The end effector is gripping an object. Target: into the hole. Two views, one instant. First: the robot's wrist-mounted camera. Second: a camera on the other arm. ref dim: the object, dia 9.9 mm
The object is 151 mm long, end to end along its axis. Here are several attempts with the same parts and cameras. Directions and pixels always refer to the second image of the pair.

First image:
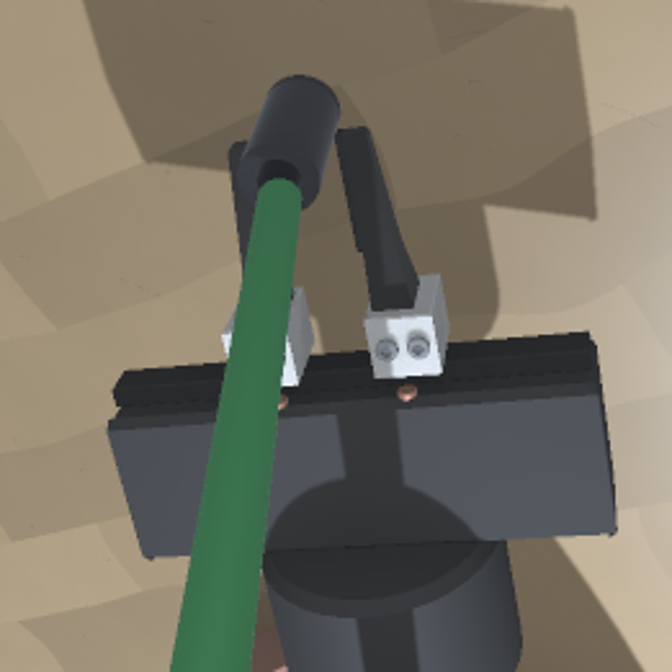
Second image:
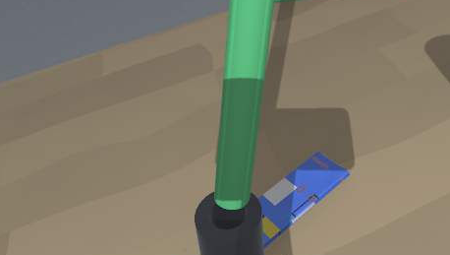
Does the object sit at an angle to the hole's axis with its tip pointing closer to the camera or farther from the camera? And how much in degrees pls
Closer, 4°
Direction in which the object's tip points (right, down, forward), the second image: [-0.15, 0.88, 0.46]

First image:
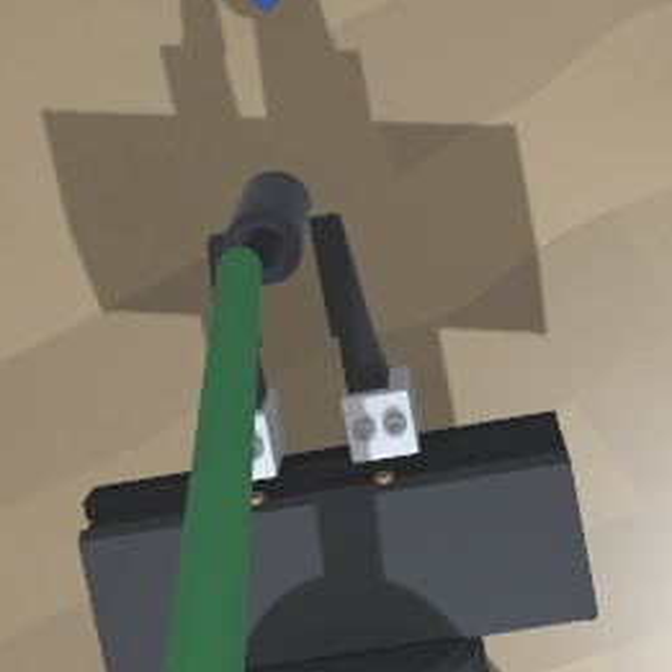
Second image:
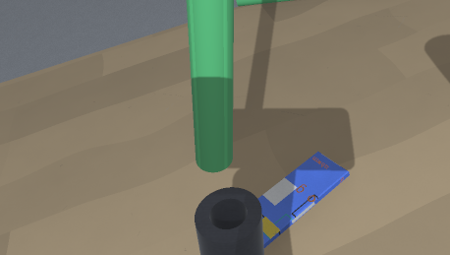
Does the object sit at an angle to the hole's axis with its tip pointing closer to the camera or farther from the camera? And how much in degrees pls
Farther, 3°
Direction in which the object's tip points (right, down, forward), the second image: [-0.09, 0.81, 0.58]

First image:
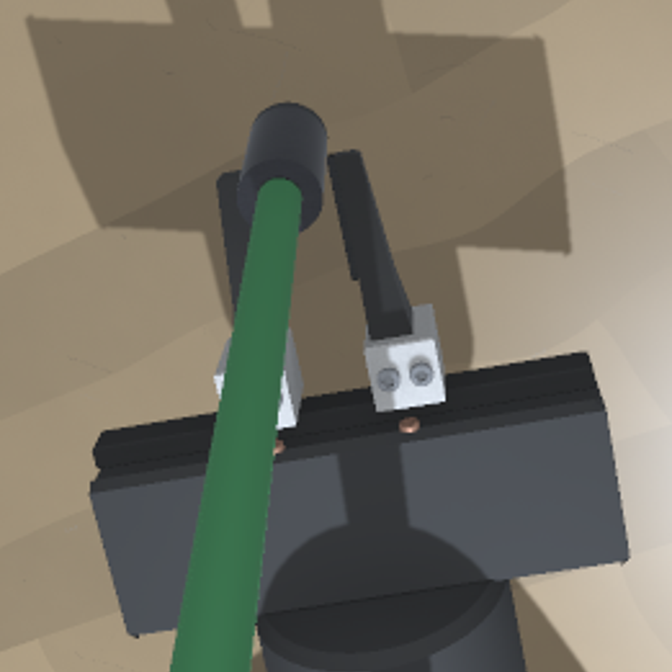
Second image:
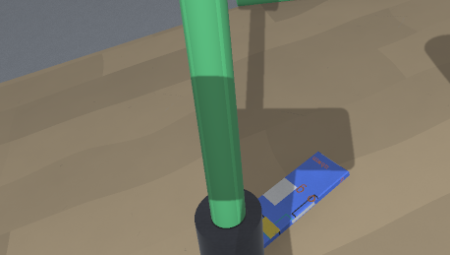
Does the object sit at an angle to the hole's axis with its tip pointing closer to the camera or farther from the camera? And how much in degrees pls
0°
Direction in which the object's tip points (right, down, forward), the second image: [-0.01, 0.84, 0.54]

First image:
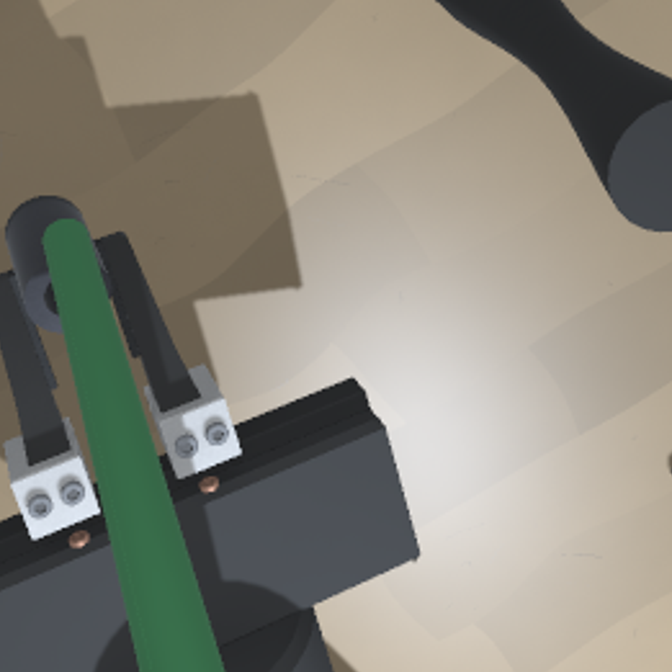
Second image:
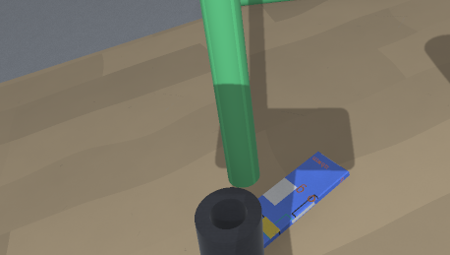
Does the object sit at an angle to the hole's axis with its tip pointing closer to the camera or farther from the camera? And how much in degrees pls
Closer, 3°
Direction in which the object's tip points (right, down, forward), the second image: [0.04, 0.86, 0.50]
